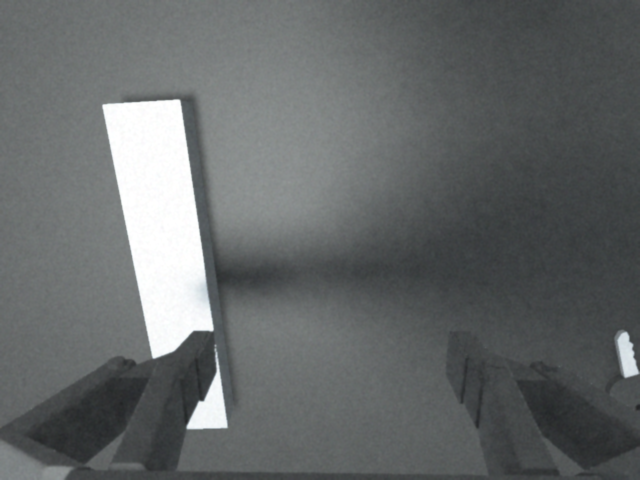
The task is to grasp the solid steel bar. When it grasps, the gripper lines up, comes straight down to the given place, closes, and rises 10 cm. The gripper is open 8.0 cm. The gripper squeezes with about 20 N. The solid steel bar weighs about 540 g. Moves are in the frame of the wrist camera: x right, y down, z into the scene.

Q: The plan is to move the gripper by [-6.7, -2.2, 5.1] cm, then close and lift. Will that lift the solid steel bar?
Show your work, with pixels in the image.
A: Open fingertips: [102, 276] and [270, 276]
Their height above the table: 0.3 cm
Way in: clear.
The fingers overlap it by 1.2 cm from their tips.
Width at the pads: 3.0 cm
Once gripped, the pads press on it head-on.
Weight: about 540 g
Center of mass: [178, 279], 0.1 cm horizontally from the middle of where it's gripped
The pads can hold that.
Answer: Yes.
